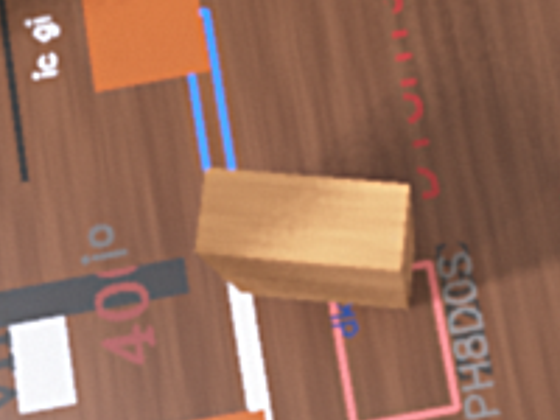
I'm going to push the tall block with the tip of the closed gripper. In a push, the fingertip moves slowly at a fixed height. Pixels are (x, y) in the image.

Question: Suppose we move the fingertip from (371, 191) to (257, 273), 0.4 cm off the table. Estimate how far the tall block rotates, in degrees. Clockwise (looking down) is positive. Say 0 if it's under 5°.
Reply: -26
